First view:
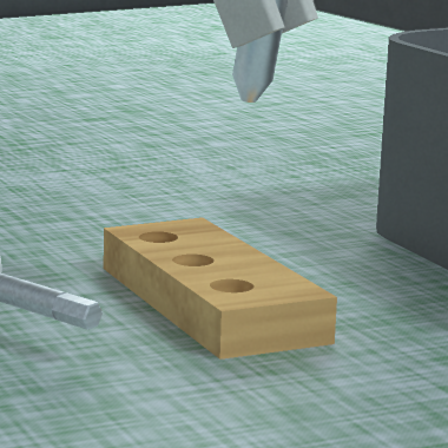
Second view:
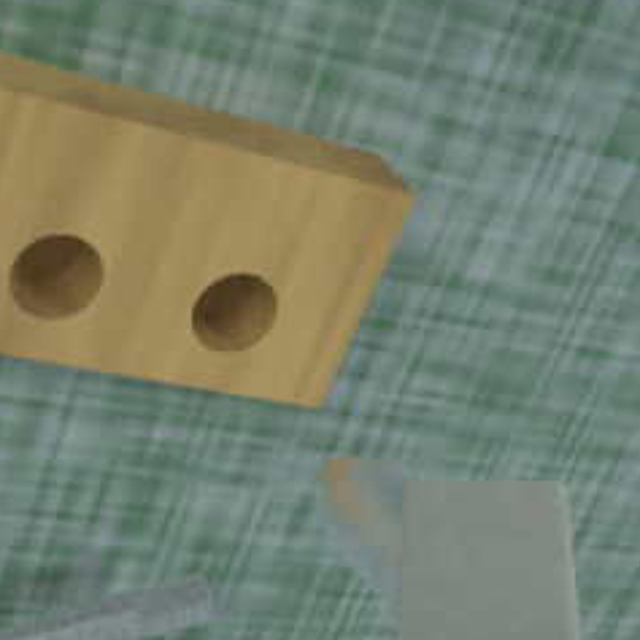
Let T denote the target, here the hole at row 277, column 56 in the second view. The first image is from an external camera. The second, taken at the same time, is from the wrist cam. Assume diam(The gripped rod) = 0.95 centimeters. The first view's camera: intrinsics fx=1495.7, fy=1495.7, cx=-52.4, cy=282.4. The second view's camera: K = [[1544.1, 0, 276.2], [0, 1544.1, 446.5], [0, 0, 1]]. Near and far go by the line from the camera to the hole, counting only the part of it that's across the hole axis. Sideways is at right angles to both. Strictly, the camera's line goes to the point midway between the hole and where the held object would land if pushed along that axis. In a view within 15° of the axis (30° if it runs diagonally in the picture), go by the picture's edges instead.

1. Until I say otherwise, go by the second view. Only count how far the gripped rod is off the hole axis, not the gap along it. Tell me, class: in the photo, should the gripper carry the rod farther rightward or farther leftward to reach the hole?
It should carry it farther leftward.
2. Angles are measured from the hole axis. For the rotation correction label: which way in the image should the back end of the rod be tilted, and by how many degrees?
Left, 9°
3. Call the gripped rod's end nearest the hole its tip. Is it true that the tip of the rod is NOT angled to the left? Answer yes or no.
no
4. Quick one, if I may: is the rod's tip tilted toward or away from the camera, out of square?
Toward
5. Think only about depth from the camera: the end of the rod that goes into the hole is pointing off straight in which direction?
Toward the camera
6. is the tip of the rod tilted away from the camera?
no
